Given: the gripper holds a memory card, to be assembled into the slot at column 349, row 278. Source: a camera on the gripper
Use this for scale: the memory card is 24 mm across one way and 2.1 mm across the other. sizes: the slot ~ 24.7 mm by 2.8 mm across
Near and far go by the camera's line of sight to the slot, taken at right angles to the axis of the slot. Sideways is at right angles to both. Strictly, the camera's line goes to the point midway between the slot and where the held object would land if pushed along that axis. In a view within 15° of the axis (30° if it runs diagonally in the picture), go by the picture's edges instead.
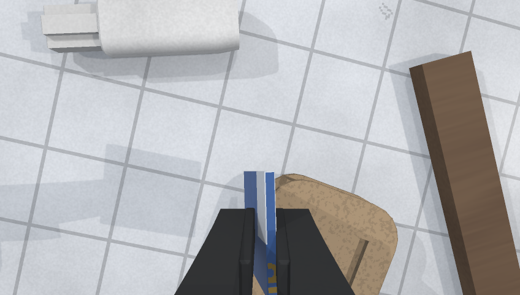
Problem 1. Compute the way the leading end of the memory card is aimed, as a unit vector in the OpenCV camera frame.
[-0.17, 0.06, 0.98]
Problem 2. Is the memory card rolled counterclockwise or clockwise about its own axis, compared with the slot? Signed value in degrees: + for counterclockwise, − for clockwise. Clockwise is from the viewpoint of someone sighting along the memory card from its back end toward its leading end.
+21.3
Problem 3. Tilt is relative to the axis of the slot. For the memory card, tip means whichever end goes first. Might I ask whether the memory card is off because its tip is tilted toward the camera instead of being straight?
No
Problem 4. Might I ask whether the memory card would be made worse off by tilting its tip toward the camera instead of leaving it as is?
No
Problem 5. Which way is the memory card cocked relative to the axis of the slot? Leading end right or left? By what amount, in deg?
Left, 7.6 deg
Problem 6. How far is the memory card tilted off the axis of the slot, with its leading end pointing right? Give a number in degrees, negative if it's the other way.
-7.6
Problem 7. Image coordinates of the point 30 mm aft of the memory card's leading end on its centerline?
[269, 232]
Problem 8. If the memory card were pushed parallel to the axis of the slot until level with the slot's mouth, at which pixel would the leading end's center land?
[247, 212]
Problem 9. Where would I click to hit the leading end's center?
[248, 214]
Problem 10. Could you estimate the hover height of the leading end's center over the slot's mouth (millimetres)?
3 mm
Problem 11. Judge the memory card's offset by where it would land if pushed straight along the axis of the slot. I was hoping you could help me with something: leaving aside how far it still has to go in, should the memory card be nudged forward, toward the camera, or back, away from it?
back
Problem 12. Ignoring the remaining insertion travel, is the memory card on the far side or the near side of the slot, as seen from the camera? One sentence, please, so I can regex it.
It is on the near side.
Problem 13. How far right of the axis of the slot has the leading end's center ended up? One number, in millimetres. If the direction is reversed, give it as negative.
-15
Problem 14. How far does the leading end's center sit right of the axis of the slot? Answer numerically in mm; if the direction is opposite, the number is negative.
-15
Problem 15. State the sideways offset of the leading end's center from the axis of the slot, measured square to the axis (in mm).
36 mm
